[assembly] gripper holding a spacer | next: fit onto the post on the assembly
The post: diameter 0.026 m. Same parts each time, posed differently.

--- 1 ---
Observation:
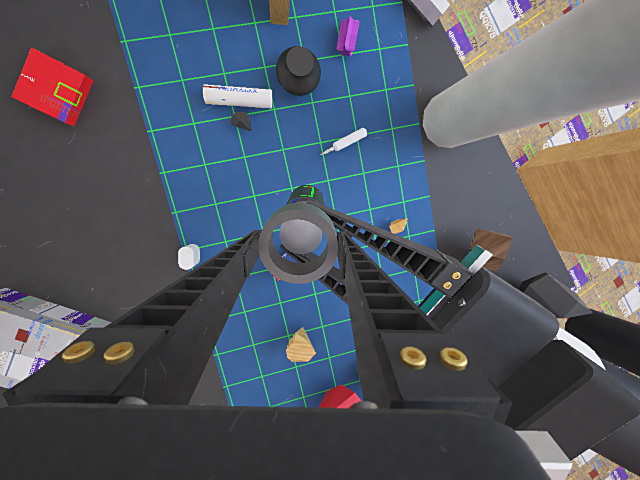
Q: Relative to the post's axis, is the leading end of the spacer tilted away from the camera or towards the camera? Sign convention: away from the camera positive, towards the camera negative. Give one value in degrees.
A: 0
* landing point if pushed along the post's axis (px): (300, 234)

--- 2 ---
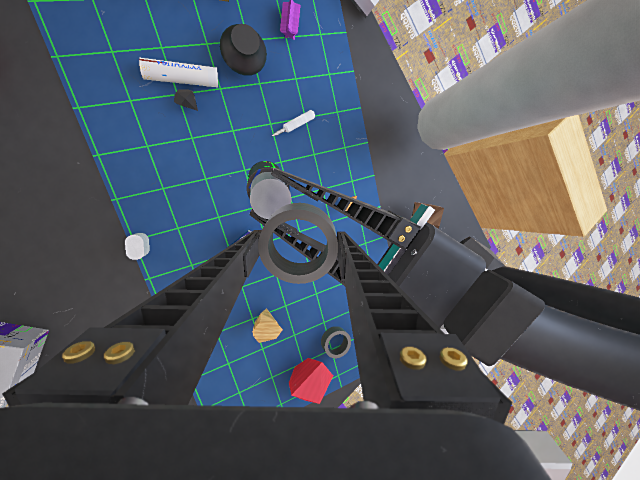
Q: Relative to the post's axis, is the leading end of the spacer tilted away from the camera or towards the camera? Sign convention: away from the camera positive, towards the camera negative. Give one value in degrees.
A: 4
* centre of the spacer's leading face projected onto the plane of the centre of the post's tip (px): (294, 224)
